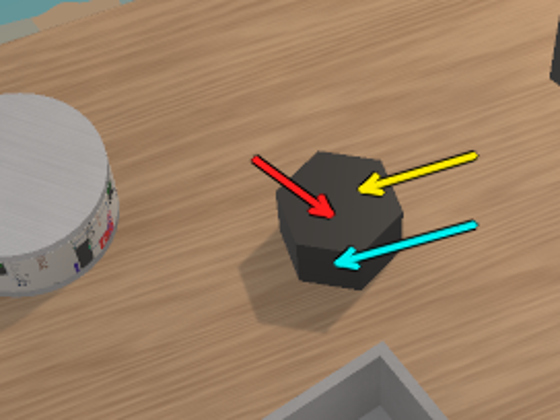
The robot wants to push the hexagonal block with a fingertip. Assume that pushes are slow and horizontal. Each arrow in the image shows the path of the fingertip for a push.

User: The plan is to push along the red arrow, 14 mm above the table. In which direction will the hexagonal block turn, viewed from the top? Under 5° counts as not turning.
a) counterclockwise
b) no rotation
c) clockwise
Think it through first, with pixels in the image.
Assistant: The push goes from (255, 159) to (329, 213).
In the image, it goes mostly right.
The center of mass is at (339, 221).
The push's line passes through the center of mass.
Pushing right, through the center of mass, slides it with almost no turn.
Answer: b
